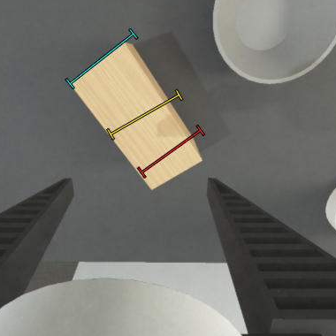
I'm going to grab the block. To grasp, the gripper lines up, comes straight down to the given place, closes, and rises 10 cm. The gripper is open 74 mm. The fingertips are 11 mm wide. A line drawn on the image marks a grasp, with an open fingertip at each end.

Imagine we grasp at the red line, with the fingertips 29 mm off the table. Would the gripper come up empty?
No.
